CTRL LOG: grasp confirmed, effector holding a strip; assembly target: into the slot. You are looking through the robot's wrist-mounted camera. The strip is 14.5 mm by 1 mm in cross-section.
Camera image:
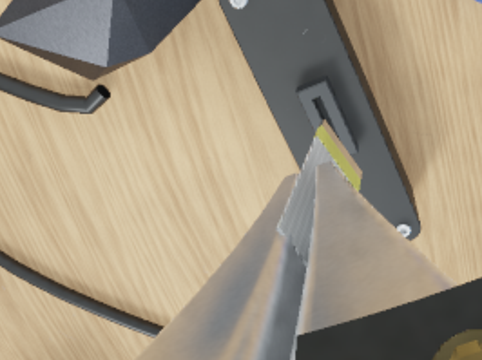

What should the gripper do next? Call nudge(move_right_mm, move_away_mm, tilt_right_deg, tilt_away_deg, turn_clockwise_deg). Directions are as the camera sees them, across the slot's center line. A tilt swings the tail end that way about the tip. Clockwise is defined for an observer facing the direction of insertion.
nudge(-3.4, 6.2, 6, 4, 12)
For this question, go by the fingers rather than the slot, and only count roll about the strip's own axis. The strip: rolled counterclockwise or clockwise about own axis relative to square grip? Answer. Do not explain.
Counterclockwise
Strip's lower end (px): (341, 147)
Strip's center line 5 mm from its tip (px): (339, 156)
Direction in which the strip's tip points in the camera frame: [0.13, -0.24, 0.96]
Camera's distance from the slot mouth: 14.9 cm
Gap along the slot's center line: 27.1 mm
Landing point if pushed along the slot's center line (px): (341, 102)
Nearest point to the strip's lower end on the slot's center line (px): (325, 172)
